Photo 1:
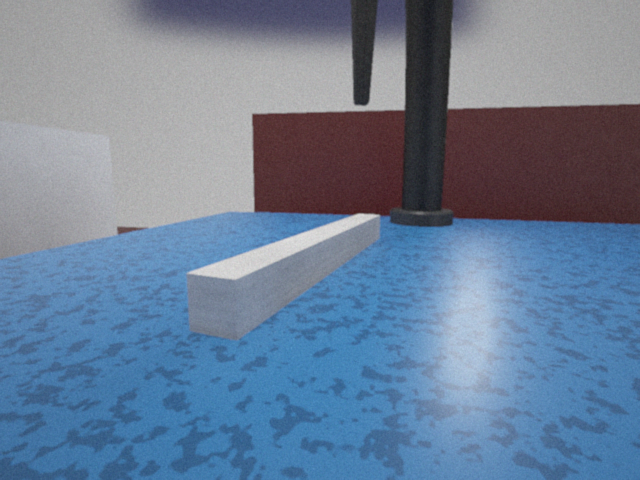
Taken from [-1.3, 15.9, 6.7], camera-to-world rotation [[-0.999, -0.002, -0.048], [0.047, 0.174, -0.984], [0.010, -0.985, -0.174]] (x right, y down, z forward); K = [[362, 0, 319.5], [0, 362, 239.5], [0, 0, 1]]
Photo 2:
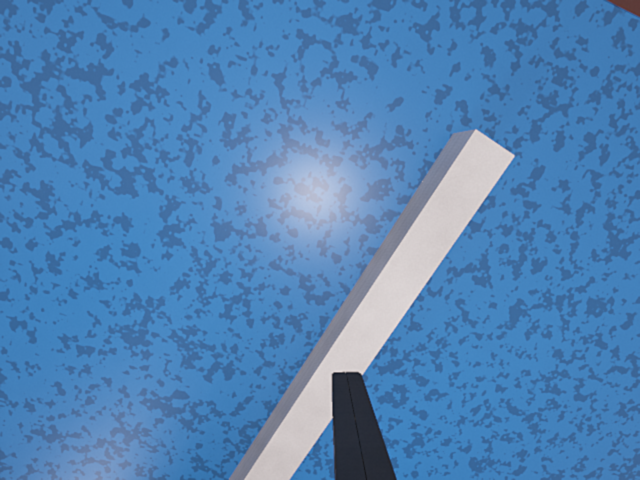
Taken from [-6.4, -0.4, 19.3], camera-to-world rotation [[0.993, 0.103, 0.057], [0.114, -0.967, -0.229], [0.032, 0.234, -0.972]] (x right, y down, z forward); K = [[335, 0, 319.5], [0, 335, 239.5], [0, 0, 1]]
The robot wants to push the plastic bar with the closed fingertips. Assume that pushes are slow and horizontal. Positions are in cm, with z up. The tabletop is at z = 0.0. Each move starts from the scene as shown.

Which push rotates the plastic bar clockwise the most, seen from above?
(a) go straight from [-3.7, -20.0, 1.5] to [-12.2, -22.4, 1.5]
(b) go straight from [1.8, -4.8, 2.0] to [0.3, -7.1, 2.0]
(a)

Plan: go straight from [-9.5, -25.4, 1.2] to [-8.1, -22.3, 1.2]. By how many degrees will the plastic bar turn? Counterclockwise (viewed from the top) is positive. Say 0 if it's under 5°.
0

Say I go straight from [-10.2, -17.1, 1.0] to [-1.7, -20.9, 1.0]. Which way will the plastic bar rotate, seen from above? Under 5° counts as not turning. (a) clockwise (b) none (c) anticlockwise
c
